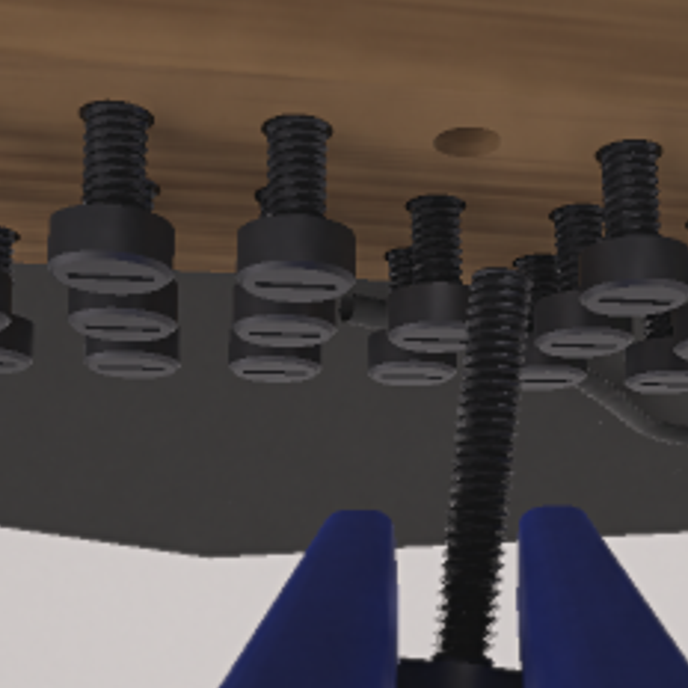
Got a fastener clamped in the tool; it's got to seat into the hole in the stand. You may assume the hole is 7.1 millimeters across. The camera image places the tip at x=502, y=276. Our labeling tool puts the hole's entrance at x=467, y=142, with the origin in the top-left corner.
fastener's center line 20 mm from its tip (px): x=481, y=481
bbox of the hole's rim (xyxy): [432, 126, 502, 157]
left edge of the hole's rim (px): x=432, y=143
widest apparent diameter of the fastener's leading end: 60 px
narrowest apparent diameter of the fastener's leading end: 20 px
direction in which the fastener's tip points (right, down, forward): [0.11, -0.97, 0.21]
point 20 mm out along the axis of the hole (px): x=471, y=332
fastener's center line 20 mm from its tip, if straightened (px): x=507, y=483
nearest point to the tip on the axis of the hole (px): x=470, y=289
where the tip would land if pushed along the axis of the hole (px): x=498, y=125
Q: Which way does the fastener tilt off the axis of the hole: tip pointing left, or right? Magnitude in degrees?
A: 7° right
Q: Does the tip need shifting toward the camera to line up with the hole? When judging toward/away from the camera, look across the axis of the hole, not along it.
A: no
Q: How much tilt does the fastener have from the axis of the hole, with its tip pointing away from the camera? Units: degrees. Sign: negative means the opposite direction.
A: 1
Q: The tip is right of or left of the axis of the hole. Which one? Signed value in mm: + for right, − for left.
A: 3.1
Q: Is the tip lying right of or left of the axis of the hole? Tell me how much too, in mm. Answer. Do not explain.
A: 3.1 mm right
